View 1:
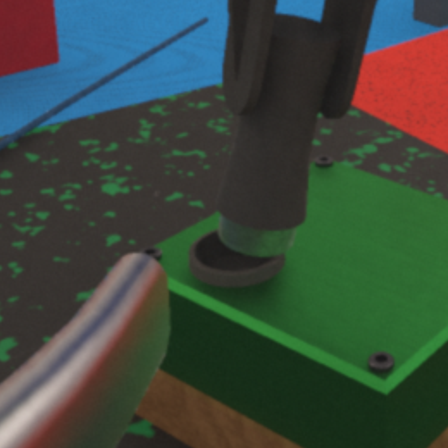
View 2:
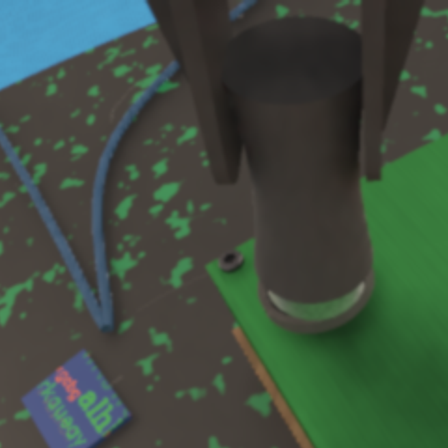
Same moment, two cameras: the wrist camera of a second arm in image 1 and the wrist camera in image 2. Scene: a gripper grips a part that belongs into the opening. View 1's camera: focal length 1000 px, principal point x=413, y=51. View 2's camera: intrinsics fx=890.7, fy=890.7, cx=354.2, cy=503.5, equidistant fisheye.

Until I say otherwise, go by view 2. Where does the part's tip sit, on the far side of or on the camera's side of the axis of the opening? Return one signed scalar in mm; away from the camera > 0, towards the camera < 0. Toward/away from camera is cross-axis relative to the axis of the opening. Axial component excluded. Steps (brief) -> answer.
View 2: bottom at x=316, y=283, opening at x=312, y=275
View 1: bottom at x=255, y=238, opening at x=237, y=248
Let g be the gap along the axis, d the offset away from view 2's camera, and s the offset to the right in view 2
s ≈ 0.0 mm
In view 2 it looks -1.7 mm out along the axis: 0.68 g + 0.74 d = -1.7
In view 1 it looks 4.7 mm across the axis (right is positive): -0.57 d + 0.82 s = 4.7
Solving: g = 6.5 mm, d = -8.2 mm
Final answer: -8.2
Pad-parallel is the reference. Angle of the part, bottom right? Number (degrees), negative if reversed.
0
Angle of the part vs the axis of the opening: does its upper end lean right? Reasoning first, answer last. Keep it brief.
Bottom at x=316, y=283
50 mm back along its center line: x=296, y=89
If it were straight, that would be at x=236, y=94
The difference has a component of 56.6 px right
At about 6.35 px/mm, that's 56.6 / 6.35 = 8.9 mm
Its upper end leans asin(8.9 / 50) = 10° that way, so its bottom points left
Final answer: yes
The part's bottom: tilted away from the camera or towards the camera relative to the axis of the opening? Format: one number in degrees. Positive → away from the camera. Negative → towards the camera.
4
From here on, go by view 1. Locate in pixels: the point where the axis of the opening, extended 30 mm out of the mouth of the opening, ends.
x=233, y=143
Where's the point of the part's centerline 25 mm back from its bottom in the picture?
x=272, y=148
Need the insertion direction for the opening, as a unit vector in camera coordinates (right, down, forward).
[-0.03, 0.94, 0.33]
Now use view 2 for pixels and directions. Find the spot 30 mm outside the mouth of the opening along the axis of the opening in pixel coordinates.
x=271, y=176
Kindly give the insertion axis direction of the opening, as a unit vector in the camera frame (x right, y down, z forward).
[0.22, 0.42, 0.88]
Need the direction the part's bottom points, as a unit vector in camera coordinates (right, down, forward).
[0.03, 0.41, 0.91]
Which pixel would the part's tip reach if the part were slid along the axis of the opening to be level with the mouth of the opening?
x=323, y=302
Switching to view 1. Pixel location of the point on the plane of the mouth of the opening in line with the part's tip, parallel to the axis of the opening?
x=256, y=260
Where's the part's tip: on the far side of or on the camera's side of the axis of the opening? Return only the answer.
camera's side
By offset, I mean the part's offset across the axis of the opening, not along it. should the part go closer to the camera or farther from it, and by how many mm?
farther from the camera, 6.6 mm
